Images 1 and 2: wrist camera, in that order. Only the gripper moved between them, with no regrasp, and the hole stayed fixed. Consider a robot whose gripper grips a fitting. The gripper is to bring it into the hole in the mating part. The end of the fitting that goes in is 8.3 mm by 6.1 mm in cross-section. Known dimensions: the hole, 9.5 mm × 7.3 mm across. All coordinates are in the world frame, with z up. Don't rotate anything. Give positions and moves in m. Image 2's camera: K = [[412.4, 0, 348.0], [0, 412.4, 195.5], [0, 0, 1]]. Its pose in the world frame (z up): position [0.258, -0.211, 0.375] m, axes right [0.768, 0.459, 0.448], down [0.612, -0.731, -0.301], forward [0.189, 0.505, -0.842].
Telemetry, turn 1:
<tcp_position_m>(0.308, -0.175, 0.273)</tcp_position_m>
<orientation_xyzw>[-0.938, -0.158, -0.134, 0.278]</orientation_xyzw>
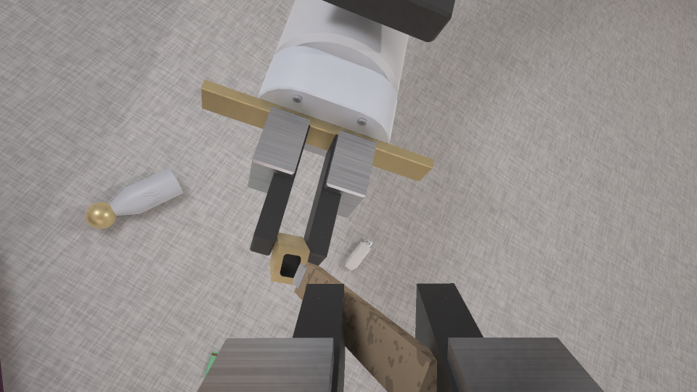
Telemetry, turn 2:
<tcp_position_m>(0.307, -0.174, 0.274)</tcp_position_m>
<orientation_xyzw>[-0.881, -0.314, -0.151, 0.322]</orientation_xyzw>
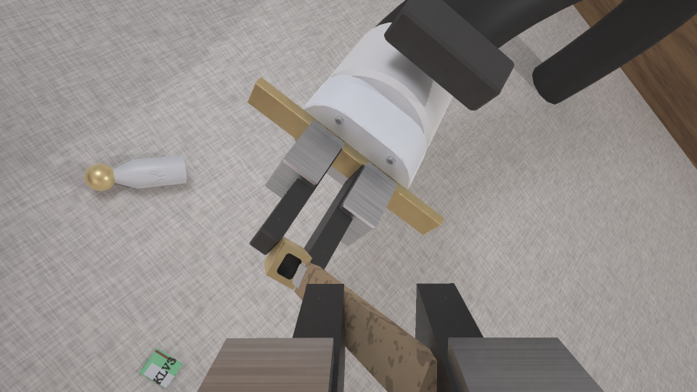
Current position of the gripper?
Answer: (0.307, -0.174, 0.274)
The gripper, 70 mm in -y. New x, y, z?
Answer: (0.307, -0.244, 0.274)
